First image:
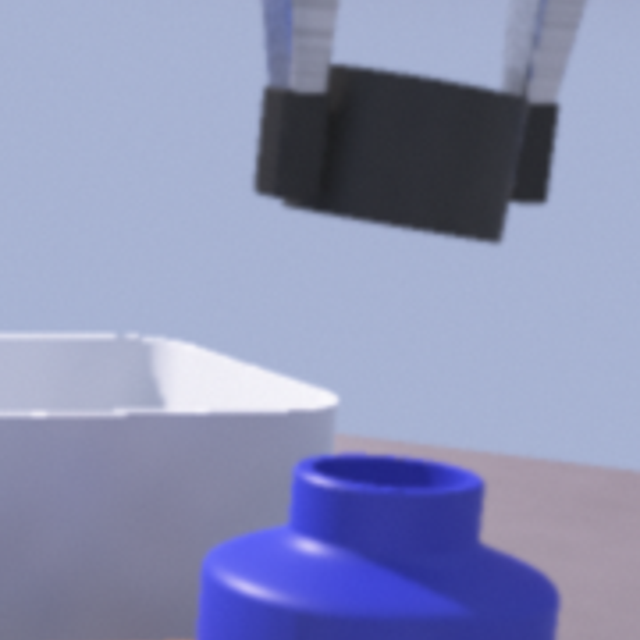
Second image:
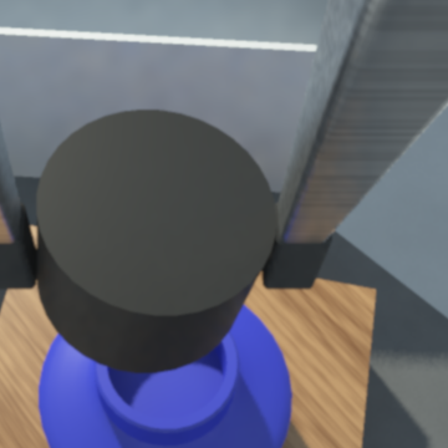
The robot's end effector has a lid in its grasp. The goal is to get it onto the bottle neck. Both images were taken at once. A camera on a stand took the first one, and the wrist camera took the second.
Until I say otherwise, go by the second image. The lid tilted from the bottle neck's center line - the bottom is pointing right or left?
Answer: left
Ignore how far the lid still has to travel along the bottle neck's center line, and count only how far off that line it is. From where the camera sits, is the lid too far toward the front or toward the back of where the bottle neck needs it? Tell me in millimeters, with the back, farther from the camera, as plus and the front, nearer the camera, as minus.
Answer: -1 mm
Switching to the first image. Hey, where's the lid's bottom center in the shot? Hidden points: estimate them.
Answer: (390, 225)
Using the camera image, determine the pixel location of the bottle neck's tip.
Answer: (389, 472)
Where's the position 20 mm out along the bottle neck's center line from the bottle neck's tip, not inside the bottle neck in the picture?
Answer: (399, 364)
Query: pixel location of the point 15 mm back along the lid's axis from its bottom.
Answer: (406, 140)
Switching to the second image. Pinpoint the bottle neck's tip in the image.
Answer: (166, 360)
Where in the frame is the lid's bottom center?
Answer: (141, 276)
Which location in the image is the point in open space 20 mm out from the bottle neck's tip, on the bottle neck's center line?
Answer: (168, 325)
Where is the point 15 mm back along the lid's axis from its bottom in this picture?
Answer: (150, 236)
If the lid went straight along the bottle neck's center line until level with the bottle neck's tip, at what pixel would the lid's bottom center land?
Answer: (142, 365)
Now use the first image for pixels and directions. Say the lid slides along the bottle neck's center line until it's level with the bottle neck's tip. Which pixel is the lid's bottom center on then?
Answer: (368, 475)
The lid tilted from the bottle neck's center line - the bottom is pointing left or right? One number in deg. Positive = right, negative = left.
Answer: -6
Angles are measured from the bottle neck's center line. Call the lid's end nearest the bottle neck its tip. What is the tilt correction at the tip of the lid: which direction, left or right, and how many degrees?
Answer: Right, 6°
